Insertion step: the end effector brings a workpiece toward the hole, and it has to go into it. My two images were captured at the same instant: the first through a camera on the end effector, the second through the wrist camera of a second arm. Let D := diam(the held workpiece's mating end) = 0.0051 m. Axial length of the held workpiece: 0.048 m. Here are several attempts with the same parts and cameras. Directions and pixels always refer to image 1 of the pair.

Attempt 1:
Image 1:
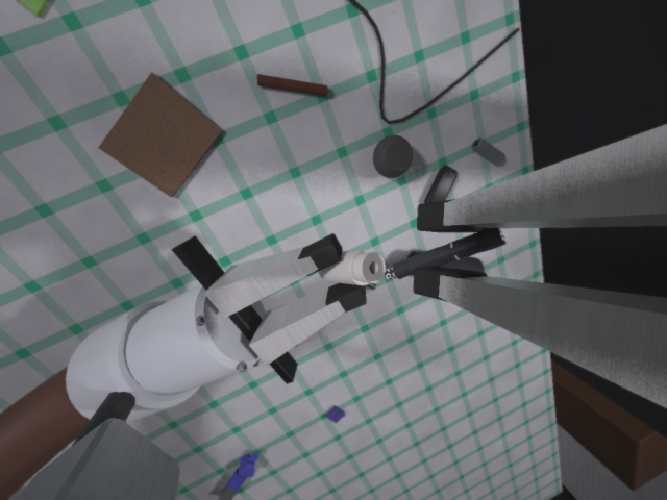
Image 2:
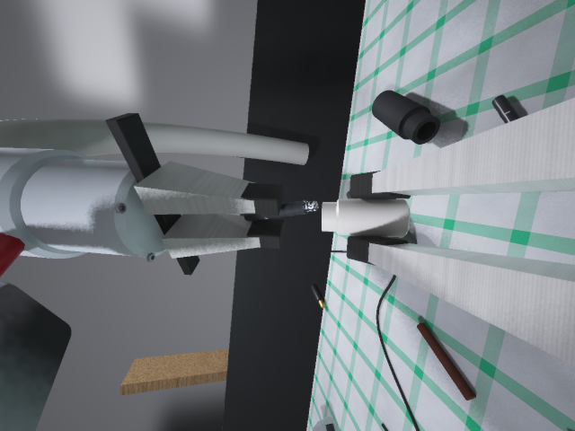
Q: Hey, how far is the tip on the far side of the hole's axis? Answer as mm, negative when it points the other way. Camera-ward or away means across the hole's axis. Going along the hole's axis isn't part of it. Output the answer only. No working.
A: 4.9
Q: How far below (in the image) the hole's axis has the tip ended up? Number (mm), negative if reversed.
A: 3.0
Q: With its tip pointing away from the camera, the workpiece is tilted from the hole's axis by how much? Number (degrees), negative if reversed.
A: -12
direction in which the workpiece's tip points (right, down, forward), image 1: [-0.70, 0.34, 0.62]

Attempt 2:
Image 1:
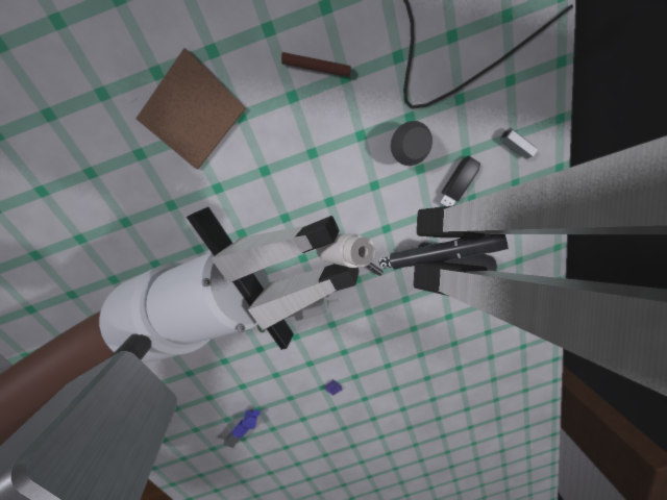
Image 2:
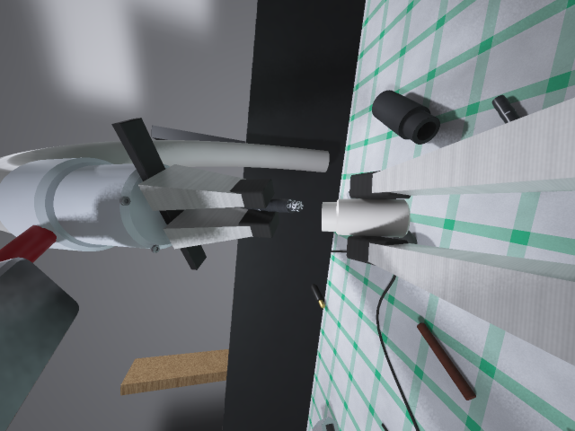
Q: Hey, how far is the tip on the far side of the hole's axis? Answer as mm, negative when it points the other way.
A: 2.7
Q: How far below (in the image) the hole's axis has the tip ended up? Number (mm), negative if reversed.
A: 4.1
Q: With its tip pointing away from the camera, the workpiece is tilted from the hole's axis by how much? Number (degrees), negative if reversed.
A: -28
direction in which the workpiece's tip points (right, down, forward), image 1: [-0.84, 0.20, 0.50]

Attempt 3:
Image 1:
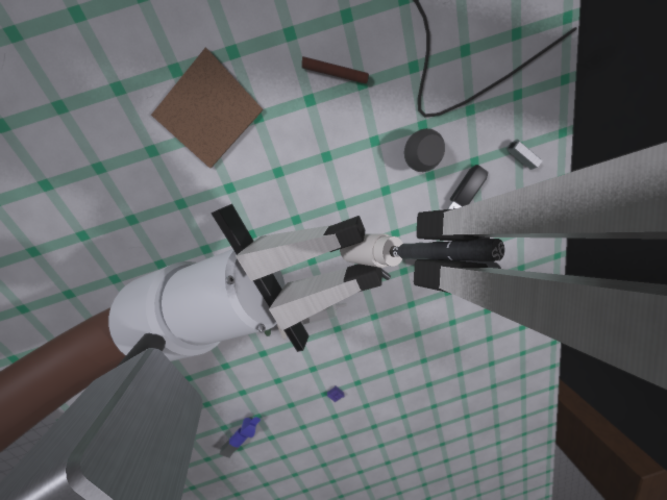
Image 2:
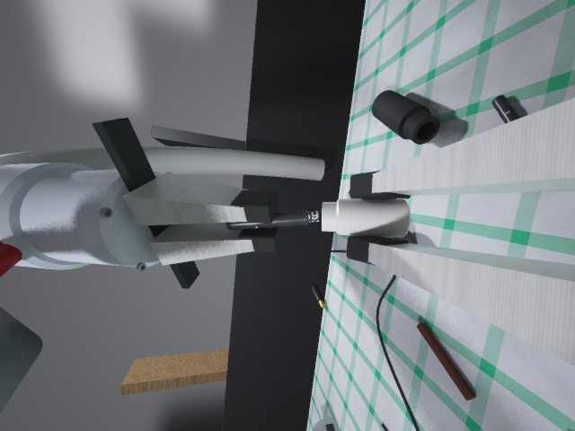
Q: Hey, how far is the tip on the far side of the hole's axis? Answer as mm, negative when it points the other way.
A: 0.0
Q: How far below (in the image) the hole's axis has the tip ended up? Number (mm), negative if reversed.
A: 0.0
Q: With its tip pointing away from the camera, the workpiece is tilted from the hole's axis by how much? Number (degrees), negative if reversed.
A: 5
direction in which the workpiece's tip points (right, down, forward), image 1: [-0.46, 0.01, 0.89]

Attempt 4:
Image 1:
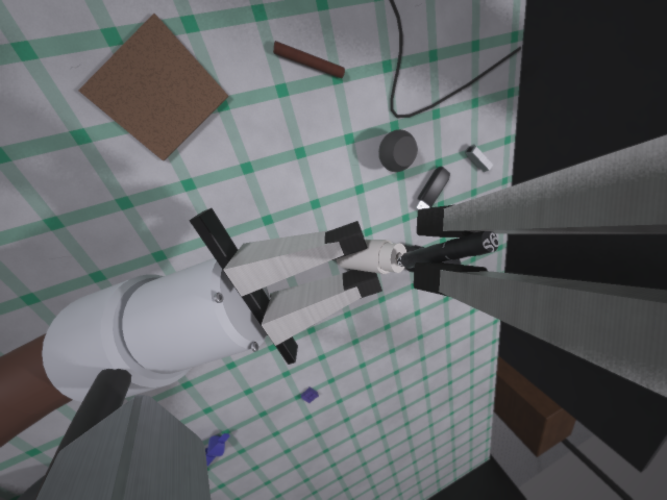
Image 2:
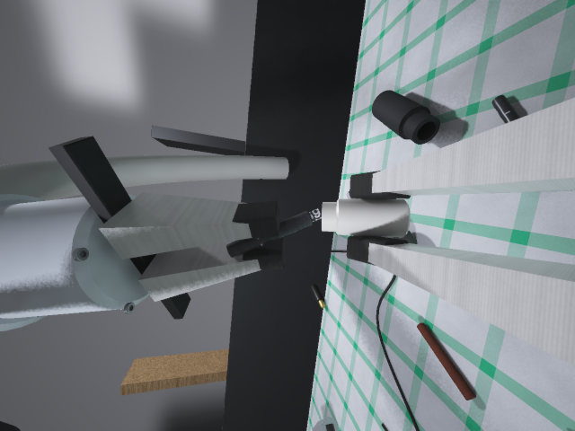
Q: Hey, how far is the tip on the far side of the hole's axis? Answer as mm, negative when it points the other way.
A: 0.3
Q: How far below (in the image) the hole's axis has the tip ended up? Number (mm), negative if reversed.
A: 1.7
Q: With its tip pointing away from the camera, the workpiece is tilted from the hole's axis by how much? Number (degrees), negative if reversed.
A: 25
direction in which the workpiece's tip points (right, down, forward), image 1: [-0.34, 0.17, 0.93]
